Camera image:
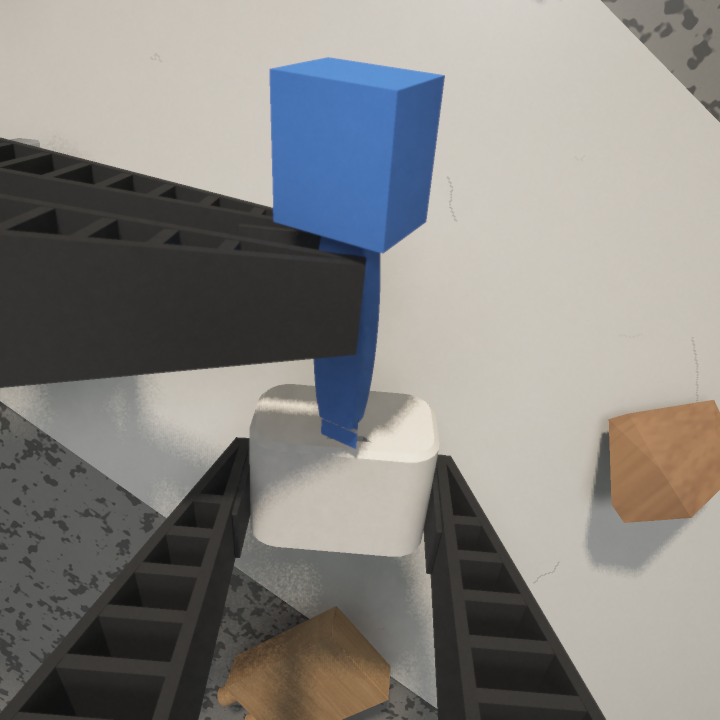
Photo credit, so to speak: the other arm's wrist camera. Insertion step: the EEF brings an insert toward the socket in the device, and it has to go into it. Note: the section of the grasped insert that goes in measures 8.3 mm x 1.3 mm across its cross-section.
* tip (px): [340, 439]
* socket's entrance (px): [349, 437]
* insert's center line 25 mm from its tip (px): [345, 335]
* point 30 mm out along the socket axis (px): [361, 308]
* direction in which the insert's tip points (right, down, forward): [-0.05, 0.82, 0.58]
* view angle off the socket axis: 53°
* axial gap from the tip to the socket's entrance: 3 mm
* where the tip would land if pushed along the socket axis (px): [339, 449]
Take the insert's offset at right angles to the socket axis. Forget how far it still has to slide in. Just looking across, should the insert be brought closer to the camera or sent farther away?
farther away
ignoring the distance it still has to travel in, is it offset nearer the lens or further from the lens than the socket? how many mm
nearer the lens, 4 mm
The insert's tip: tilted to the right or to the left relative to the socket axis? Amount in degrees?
right, 1°
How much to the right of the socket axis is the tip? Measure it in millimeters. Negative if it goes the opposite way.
-2
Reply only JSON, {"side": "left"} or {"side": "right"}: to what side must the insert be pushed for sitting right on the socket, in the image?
{"side": "right"}
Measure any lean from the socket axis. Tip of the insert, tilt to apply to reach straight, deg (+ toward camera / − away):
5°
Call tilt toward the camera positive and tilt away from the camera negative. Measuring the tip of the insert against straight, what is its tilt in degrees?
-5°
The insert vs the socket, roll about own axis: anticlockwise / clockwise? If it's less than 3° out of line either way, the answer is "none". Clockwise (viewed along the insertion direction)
clockwise
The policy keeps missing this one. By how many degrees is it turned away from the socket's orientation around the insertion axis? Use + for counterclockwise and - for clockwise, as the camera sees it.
-28°
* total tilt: 5°
